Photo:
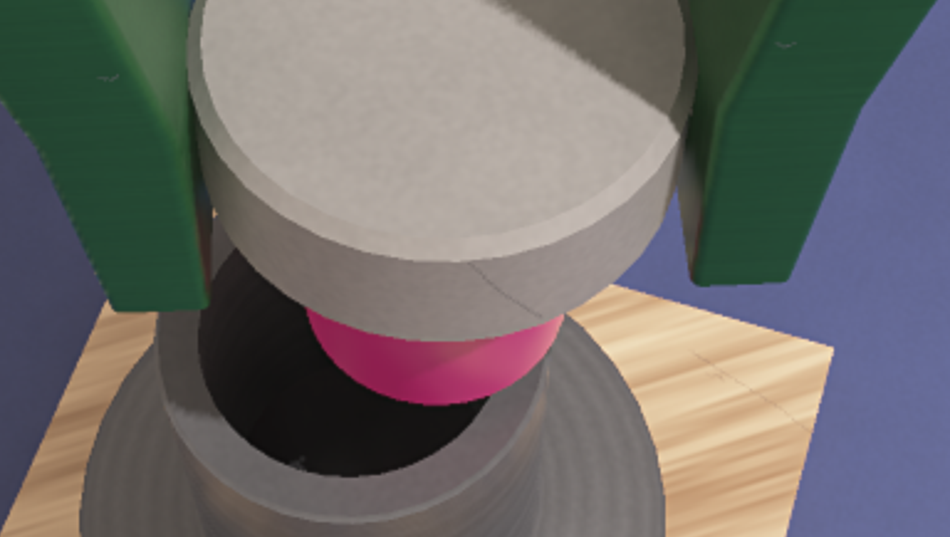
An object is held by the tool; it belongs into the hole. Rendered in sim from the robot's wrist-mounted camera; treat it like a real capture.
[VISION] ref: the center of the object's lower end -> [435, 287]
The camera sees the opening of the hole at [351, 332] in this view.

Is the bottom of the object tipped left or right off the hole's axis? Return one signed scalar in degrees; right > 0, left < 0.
-2
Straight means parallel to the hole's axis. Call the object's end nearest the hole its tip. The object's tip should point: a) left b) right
b
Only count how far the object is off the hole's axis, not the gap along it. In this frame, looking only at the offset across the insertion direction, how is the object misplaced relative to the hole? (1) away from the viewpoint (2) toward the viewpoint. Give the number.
1
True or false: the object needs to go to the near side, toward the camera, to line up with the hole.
True
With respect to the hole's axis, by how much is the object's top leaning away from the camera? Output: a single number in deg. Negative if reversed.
+3
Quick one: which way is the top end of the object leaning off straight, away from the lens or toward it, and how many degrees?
Away from the lens, 3°
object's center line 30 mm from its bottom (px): [441, 50]
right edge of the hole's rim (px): [505, 321]
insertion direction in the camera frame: [0.05, 0.50, 0.86]
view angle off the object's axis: 30 degrees
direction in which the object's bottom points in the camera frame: [0.02, 0.55, 0.84]
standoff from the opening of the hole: 3.1 mm
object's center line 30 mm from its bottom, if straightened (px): [429, 72]
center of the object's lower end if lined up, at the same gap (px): [349, 314]
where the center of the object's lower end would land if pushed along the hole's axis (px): [435, 304]
